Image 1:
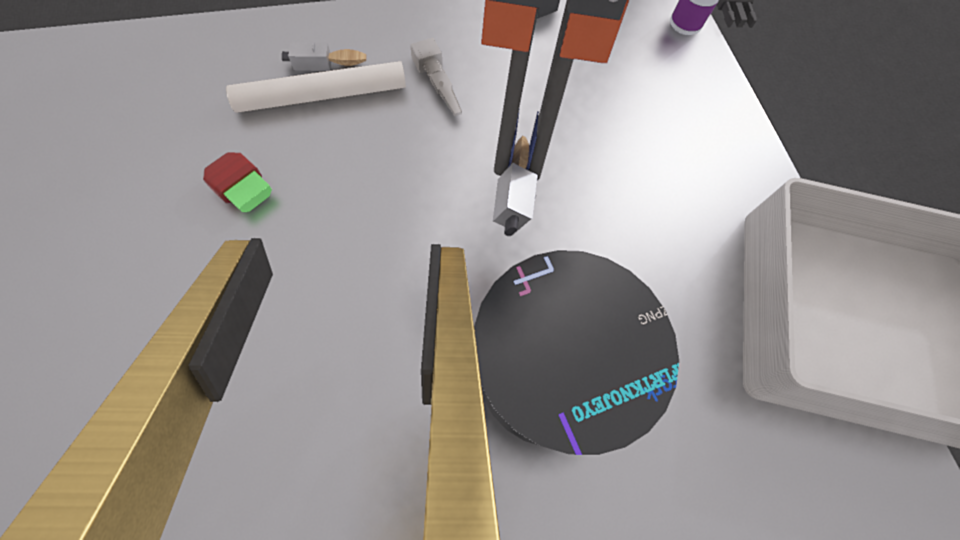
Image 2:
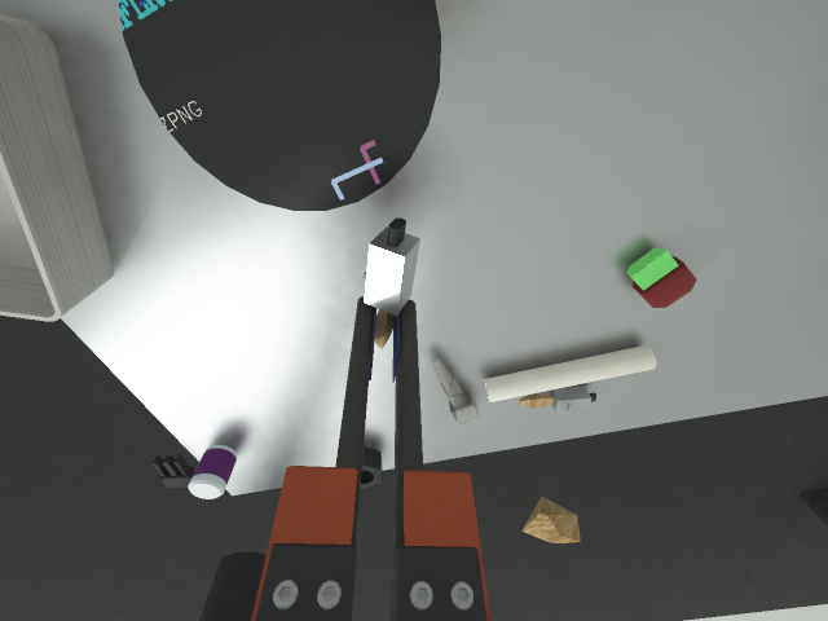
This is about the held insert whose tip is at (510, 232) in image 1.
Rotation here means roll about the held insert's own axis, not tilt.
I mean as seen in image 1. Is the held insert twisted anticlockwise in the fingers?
no
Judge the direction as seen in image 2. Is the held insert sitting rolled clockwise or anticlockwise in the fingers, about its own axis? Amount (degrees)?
24.8° clockwise
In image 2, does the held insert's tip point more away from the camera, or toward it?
toward
